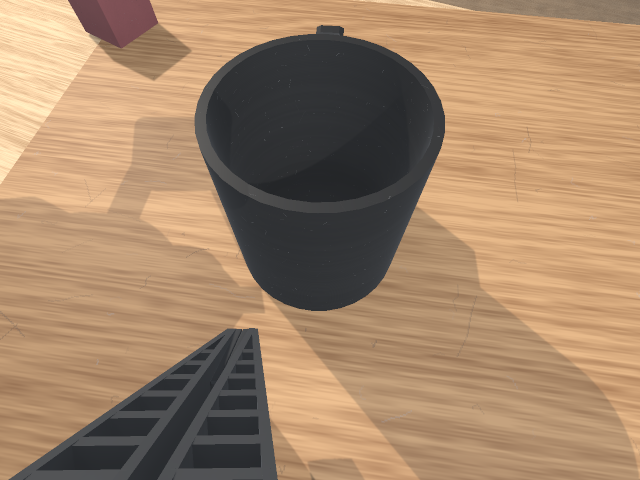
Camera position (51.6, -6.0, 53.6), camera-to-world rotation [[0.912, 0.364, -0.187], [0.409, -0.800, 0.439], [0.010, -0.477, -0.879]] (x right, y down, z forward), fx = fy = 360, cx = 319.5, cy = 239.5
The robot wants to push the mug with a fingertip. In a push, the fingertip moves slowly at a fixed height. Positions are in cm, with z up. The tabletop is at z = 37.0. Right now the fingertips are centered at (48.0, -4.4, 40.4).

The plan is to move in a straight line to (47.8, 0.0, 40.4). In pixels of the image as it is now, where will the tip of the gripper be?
(292, 244)

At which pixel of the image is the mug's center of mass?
(320, 187)

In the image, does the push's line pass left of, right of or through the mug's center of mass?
Through it

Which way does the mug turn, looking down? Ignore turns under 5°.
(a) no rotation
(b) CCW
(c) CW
a
